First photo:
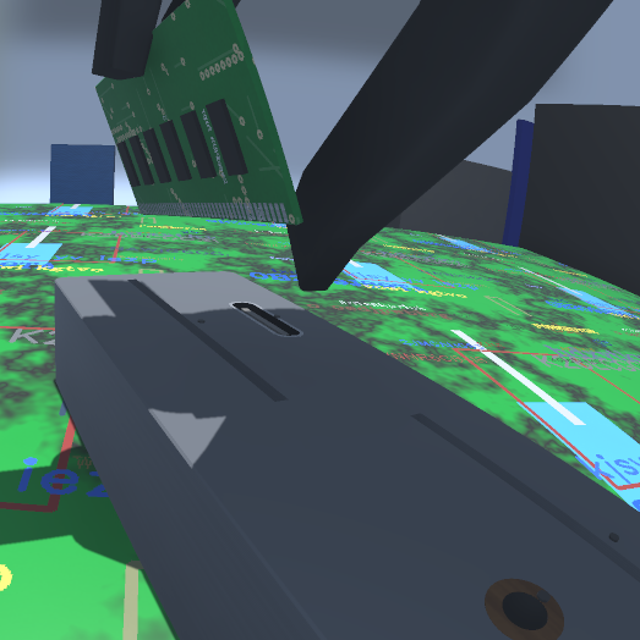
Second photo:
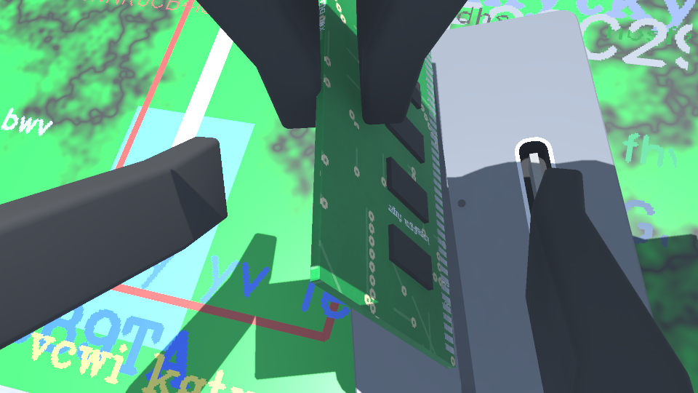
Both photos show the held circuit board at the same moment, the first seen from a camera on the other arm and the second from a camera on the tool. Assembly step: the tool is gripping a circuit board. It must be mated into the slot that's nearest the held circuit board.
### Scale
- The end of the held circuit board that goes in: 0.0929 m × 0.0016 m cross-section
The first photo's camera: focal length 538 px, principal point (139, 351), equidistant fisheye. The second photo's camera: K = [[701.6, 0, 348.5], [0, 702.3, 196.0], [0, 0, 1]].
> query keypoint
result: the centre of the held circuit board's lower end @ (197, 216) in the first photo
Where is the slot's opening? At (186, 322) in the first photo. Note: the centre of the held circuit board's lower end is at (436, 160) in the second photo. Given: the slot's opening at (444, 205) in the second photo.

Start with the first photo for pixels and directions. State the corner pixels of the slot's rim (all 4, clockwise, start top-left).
(127, 280), (136, 279), (286, 397), (272, 399)

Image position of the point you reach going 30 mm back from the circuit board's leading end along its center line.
(158, 103)

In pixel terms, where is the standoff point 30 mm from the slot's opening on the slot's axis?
(194, 211)

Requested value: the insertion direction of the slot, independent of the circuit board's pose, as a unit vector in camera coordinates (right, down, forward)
[-0.04, 0.93, 0.37]

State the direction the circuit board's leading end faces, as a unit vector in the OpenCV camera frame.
[0.33, 0.88, 0.34]

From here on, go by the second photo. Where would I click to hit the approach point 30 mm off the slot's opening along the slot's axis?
(434, 151)

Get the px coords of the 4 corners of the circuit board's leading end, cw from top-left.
(422, 17), (428, 15), (454, 355), (447, 356)

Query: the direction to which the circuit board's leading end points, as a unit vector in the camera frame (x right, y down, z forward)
[0.53, 0.45, 0.72]

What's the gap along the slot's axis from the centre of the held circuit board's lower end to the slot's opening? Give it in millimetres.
28.9 mm

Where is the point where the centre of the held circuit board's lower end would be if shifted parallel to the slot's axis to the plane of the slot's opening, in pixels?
(445, 211)

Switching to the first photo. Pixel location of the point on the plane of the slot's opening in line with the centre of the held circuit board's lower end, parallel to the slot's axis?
(189, 324)

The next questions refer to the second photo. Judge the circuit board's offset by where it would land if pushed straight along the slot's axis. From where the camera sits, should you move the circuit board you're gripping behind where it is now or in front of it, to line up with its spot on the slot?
Behind

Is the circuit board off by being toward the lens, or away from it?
Toward the lens, 1.7 mm.

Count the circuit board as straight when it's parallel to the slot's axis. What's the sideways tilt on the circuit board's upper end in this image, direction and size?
Left, 20°

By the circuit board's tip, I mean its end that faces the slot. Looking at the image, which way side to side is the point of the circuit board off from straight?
Right

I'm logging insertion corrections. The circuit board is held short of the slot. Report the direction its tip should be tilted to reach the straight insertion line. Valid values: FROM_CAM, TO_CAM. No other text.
FROM_CAM

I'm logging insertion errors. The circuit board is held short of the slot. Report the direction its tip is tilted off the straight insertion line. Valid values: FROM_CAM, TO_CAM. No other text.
TO_CAM

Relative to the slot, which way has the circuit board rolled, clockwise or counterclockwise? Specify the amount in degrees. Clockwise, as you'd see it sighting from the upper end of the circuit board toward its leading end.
clockwise, 1°
